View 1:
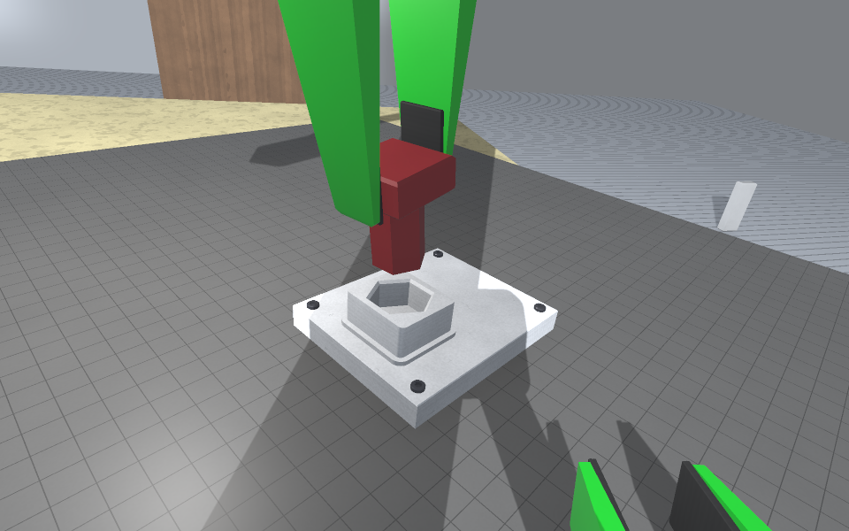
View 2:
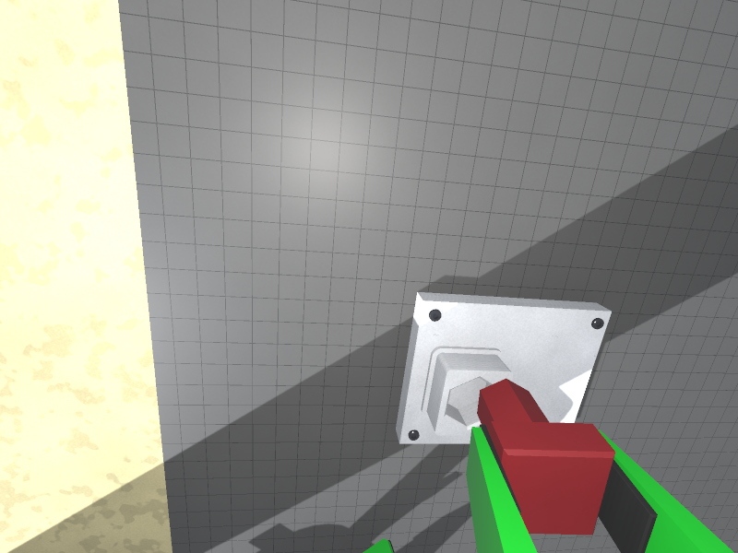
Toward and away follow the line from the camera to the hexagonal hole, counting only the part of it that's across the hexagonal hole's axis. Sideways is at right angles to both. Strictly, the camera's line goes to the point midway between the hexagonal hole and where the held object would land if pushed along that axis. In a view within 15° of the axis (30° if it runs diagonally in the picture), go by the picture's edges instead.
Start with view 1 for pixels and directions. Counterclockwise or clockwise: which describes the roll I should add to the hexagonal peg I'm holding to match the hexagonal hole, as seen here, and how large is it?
Clockwise, 5°.
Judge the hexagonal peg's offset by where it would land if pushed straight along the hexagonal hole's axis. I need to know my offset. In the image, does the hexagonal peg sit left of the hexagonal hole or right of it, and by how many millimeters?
Left of it, 2 mm
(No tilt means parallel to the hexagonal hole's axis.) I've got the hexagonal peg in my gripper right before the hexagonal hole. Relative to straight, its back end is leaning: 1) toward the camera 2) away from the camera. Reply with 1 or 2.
1
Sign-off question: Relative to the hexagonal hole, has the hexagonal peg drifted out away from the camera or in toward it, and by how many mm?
Out away from the camera, 10 mm
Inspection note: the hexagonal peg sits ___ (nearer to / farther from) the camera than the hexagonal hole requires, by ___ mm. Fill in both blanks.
Farther from, 10 mm
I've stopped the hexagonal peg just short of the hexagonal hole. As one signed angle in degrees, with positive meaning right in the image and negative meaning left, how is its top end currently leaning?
-5°
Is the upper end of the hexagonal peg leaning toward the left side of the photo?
Yes
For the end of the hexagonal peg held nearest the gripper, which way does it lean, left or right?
left
